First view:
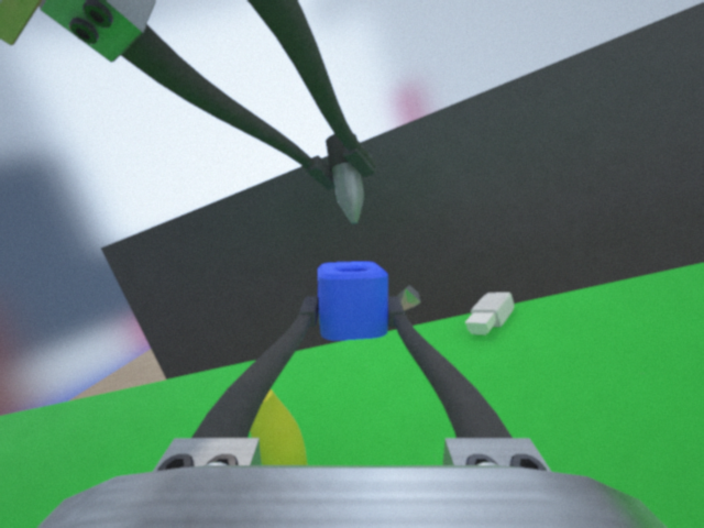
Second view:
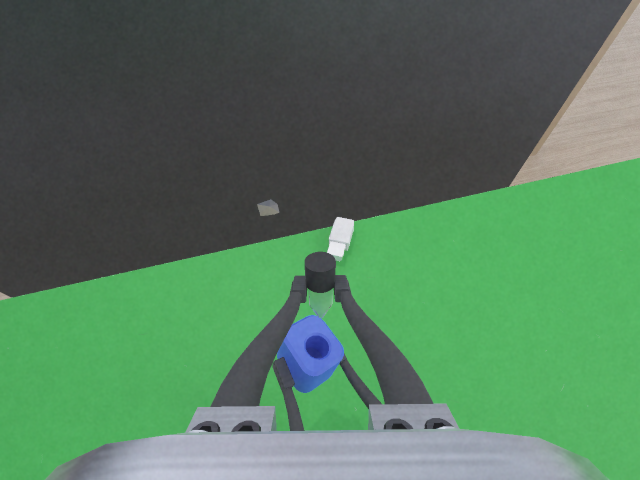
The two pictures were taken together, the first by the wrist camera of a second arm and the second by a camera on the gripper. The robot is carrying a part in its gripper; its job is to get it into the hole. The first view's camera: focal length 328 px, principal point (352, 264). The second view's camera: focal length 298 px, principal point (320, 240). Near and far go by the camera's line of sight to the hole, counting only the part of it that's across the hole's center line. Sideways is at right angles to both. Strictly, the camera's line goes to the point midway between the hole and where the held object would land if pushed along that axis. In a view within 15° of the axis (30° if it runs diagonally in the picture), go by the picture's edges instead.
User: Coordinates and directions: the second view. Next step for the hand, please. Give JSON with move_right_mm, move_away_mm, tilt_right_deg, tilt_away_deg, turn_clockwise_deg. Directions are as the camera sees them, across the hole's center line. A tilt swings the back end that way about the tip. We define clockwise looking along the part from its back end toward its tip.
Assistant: {"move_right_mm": 5.2, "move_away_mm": -5.6, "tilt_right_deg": 16, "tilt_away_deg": -2, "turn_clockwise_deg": 0}
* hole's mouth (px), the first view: (352, 268)
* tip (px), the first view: (354, 222)
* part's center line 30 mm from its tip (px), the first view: (344, 157)
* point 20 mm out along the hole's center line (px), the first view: (351, 221)
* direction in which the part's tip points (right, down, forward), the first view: [0.16, 0.98, -0.08]
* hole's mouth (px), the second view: (317, 345)
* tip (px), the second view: (320, 316)
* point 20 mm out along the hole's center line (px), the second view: (326, 327)
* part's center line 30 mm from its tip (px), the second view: (320, 274)
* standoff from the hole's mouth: 19 mm
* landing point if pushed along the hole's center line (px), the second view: (313, 333)
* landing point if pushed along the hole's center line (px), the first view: (355, 265)
